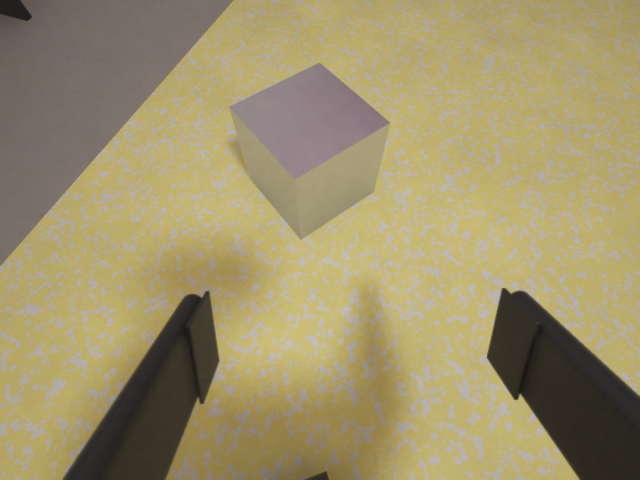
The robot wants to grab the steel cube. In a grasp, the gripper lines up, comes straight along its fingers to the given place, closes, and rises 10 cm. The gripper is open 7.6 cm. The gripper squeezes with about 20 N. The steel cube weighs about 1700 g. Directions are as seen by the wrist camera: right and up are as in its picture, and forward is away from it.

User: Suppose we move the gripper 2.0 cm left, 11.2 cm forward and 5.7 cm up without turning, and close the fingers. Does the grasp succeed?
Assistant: No

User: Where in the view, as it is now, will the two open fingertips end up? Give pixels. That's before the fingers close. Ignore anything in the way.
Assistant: (238, 184) and (365, 183)

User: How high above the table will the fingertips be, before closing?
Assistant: 2.3 cm

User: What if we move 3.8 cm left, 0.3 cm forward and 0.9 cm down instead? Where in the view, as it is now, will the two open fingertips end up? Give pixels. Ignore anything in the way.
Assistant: (83, 355) and (353, 352)

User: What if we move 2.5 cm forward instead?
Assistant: (237, 309) and (456, 307)

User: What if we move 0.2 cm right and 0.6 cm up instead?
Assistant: (222, 305) and (500, 302)

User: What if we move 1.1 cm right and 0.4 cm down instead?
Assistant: (256, 340) and (534, 337)

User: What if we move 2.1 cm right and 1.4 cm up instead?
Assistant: (291, 274) and (569, 271)

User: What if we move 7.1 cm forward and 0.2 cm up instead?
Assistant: (260, 285) and (419, 284)

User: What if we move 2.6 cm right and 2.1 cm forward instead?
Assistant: (312, 311) and (539, 309)

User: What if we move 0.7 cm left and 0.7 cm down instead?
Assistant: (190, 352) and (469, 349)
